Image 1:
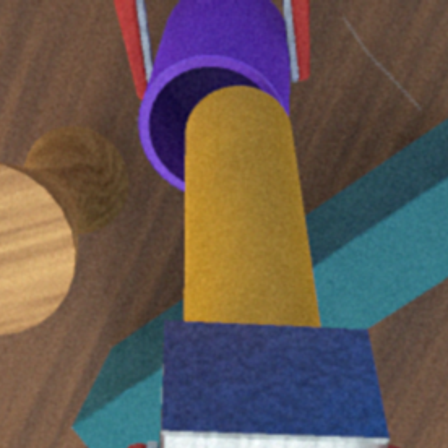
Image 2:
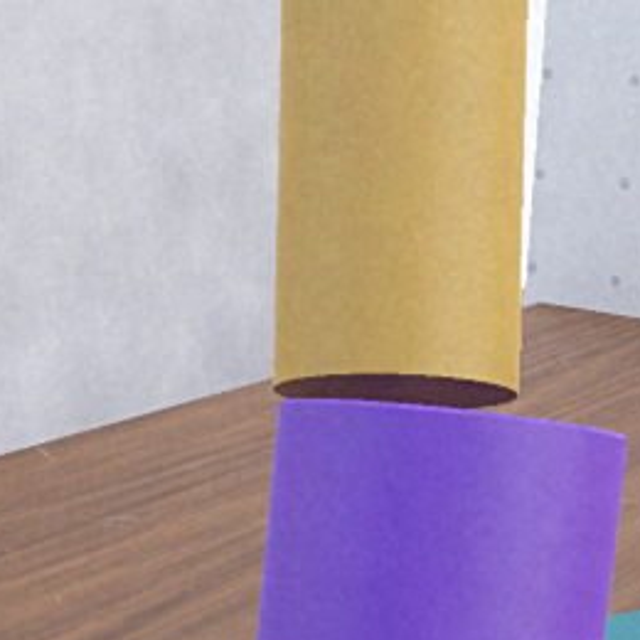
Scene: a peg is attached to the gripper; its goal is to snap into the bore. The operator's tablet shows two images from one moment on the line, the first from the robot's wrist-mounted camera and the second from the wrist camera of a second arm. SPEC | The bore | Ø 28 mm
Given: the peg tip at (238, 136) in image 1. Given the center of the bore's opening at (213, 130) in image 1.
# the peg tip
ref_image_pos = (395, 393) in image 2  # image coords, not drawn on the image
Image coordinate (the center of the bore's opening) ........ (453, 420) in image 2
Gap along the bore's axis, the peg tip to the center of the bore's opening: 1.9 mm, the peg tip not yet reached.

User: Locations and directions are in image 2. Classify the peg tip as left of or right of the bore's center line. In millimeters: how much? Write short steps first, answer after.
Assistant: Tip at (395, 393), bore at (453, 420)
Gap along the axis ≈ 1.9 mm
Pushed straight in, it lands at (393, 414)
Its miss has a component of 60.1 px left
Scale that way ≈ 10.76 px/mm
Offset = 60.1 / 10.76 = 5.6 mm
Answer: Left, 5.6 mm
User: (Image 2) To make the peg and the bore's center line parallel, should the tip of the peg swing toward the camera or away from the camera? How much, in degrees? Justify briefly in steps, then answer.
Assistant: Tip at (395, 393)
30 mm back along its center line: (403, 68)
If it were straight, that would be at (429, 61)
The difference has a component of 7.3 px away from the camera
At about 3.2 px/mm, that's 7.3 / 3.2 = 2.3 mm
Its back end leans asin(2.3 / 30) = 4° that way, so its tip points toward the camera
Answer: Away, 4 degrees
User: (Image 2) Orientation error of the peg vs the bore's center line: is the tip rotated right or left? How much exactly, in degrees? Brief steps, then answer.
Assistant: Tip at (395, 393)
30 mm back along its center line: (403, 68)
If it were straight, that would be at (429, 61)
The difference has a component of 25.8 px left
At about 10.9 px/mm, that's 25.8 / 10.9 = 2.4 mm
Its back end leans asin(2.4 / 30) = 5° that way, so its tip points right
Answer: Right, 5 degrees
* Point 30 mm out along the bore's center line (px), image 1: (202, 197)
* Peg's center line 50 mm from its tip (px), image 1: (248, 274)
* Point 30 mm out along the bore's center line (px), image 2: (488, 87)
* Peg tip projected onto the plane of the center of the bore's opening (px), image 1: (239, 133)
